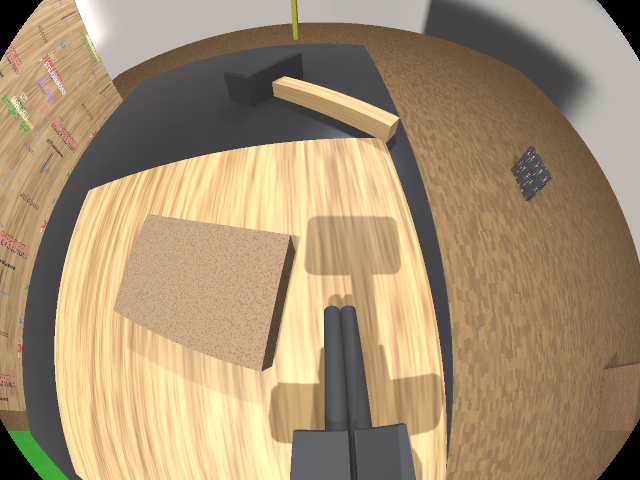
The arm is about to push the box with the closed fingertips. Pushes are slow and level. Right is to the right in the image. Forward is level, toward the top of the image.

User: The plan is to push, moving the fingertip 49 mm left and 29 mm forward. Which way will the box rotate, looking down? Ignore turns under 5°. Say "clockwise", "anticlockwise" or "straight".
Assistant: anticlockwise
